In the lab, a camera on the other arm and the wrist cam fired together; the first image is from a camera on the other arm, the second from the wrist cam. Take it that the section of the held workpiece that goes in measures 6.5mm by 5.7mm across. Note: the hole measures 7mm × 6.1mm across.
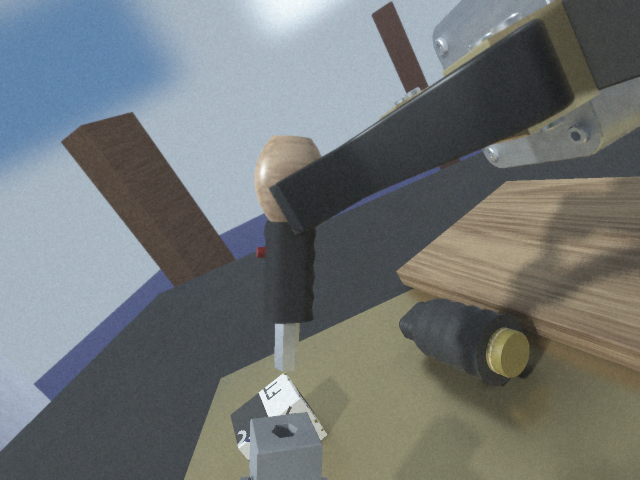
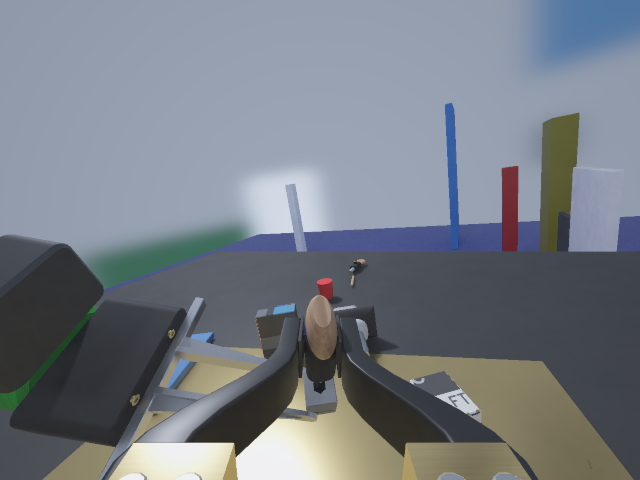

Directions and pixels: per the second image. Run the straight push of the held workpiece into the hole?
Yes. It's lined up and straight, so push it straight in.
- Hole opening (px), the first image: x=284, y=430
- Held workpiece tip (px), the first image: x=286, y=366
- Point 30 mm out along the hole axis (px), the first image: x=287, y=321
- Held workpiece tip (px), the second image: x=319, y=375
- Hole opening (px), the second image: x=319, y=386
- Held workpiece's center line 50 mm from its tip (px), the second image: x=321, y=326
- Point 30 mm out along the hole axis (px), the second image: x=320, y=366
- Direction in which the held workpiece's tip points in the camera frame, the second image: [-0.01, 0.69, 0.72]
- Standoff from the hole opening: 18 mm
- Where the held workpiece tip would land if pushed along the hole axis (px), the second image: x=319, y=386
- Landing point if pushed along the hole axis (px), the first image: x=284, y=430
